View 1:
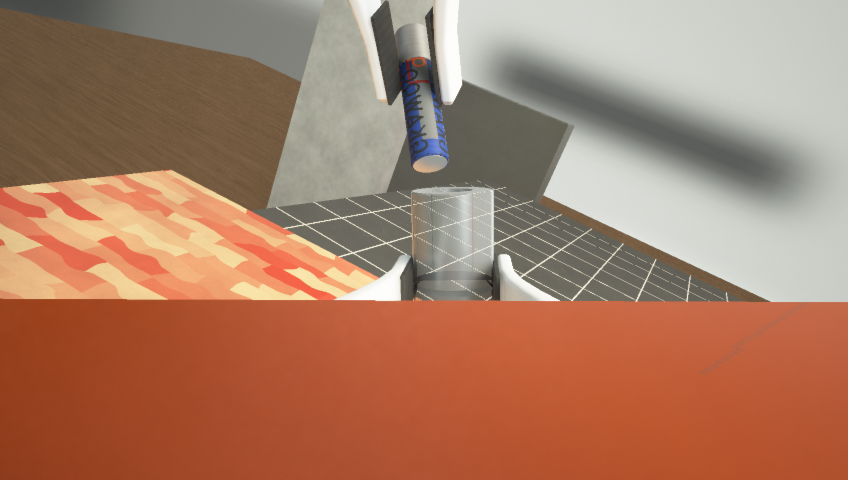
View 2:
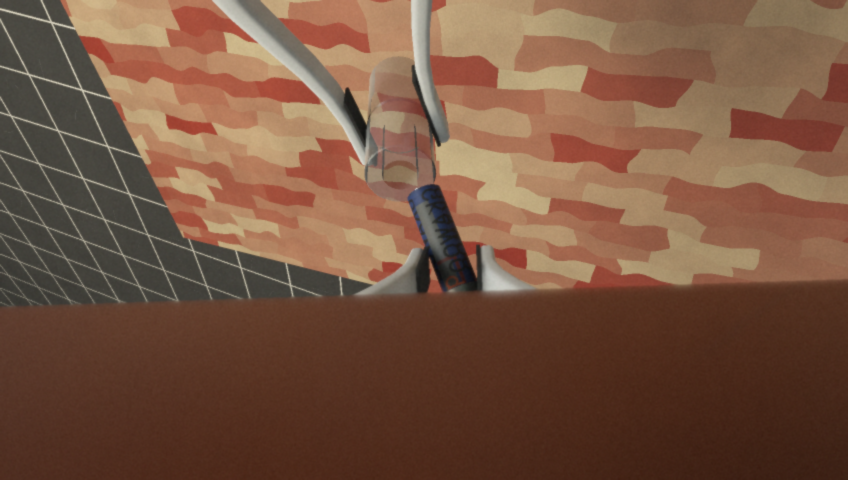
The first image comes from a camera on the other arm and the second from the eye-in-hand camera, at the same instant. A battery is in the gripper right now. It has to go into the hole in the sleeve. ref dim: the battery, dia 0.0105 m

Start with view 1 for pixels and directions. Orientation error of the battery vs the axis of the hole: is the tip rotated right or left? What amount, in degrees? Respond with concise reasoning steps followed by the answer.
Tip at [430, 164]
30 mm back along its center line: [417, 73]
If it were straight, that would be at [427, 49]
The difference has a component of 12.5 px left
At about 3.6 px/mm, that's 12.5 / 3.6 = 3.5 mm
Its back end leans asin(3.5 / 30) = 7° that way, so its tip points right
So: Right, 7°
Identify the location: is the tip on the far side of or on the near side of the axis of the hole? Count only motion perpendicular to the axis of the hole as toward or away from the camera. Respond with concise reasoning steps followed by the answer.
View 1: tip at [430, 164], hole at [451, 190]
View 2: tip at [423, 192], hole at [400, 175]
Let g be the gap along the axis, d the offset away from view 1's camera, and s the offset to the right in view 1
s ≈ -5.7 mm
In view 1 it looks 7.1 mm out along the axis: 1.0 g + 0.09 d = 7.1
In view 2 it looks 5.2 mm out along the axis: 0.62 g + 0.72 d + 0.32 s = 5.2
Solving: g = 6.7 mm, d = 3.9 mm
So: Far side
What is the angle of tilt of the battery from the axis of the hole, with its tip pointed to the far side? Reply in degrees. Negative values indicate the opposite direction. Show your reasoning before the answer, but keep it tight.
If it were straight, the battery would be seen about 88° from end-on
It's seen about 117° from end-on
Its back end leans 117 - 88 = 29° to the far side, so its tip points to the near side
So: -29
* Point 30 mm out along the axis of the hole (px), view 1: [450, 73]
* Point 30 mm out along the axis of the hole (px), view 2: [401, 244]
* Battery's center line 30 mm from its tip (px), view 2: [459, 283]
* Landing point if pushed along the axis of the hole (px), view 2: [422, 178]
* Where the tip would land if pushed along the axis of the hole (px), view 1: [430, 189]
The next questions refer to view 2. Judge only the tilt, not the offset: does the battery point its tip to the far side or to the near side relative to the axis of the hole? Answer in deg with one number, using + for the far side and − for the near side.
-26
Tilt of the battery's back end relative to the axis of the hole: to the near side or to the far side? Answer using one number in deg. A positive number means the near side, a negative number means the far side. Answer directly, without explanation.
-26
